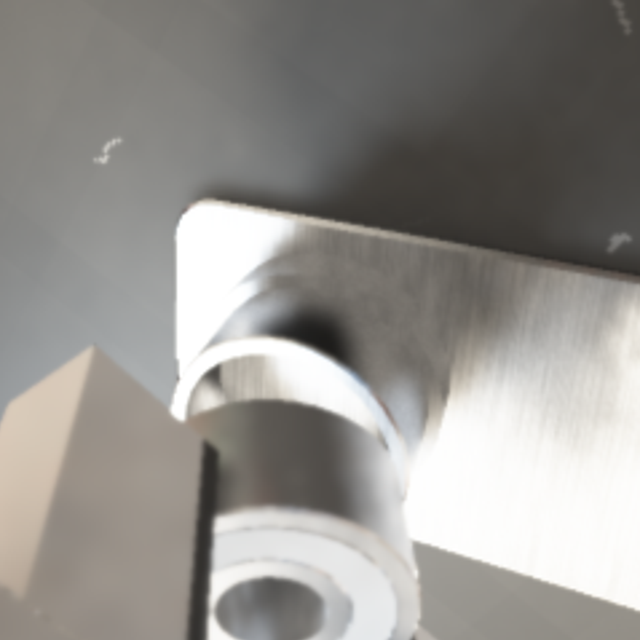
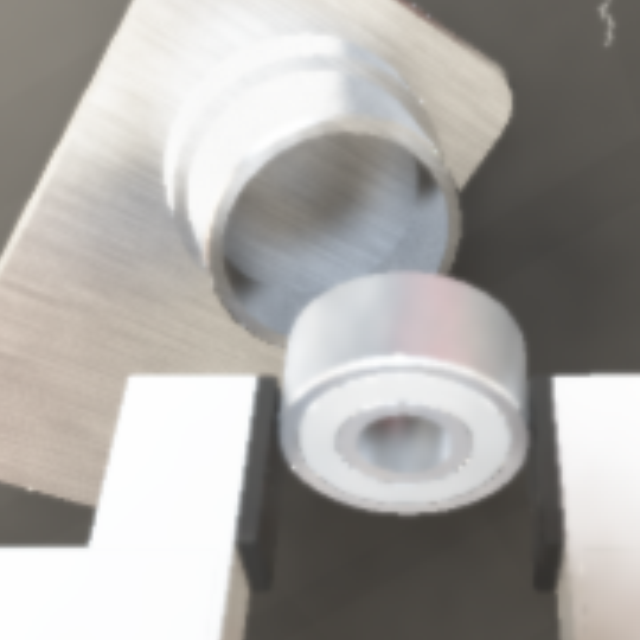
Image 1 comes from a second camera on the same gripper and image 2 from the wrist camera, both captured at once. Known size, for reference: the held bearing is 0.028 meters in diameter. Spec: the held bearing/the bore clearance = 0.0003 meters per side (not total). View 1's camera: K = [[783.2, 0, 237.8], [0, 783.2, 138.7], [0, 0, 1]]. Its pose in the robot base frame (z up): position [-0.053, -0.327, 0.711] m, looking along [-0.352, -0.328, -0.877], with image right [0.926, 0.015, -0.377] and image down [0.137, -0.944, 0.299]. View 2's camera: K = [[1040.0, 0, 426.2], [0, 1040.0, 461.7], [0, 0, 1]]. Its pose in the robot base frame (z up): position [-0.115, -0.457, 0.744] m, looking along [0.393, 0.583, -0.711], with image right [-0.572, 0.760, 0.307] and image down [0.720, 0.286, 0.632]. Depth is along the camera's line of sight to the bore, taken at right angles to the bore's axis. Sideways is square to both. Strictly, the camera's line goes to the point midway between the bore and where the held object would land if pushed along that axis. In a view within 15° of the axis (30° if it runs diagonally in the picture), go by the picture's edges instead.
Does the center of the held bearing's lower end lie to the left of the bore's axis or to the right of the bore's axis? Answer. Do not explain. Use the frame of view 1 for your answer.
Right

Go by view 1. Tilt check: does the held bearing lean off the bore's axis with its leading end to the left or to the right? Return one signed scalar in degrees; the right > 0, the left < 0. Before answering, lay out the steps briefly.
Leading end at [269, 496]
10 mm back along its center line: [270, 585]
If it were straight, that would be at [233, 569]
The difference has a component of 40.5 px to the right
At about 10.86 px/mm, that's 40.5 / 10.86 = 3.7 mm
Its back end leans asin(3.7 / 10) = 22° that way, so its leading end points to the left
Answer: -22

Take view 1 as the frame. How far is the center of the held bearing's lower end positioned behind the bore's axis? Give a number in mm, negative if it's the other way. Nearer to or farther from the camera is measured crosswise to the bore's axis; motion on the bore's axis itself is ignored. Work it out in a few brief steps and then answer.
View 1: leading end at [269, 496], bore at [282, 450]
View 2: leading end at [406, 359], bore at [338, 244]
Let g be the gap along the axis, d the offset away from view 1's camera, and s the offset to the right in view 1
s ≈ 1.0 mm
In view 1 it looks 4.8 mm out along the axis: 0.69 g + 0.72 d = 4.8
In view 2 it looks 15.4 mm out along the axis: 0.53 g - 0.82 d + 0.2 s = 15.4
Solving: g = 15.7 mm, d = -8.4 mm
Answer: -8.4
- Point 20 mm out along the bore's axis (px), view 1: [221, 570]
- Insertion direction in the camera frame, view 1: [0.38, -0.30, 0.88]
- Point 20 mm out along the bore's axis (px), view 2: [383, 332]
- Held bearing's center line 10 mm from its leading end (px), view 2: [404, 425]
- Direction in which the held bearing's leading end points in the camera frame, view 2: [0.01, -0.80, 0.59]
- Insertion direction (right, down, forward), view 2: [-0.31, -0.63, 0.71]
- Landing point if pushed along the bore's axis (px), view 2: [371, 290]
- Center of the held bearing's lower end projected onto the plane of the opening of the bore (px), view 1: [312, 408]
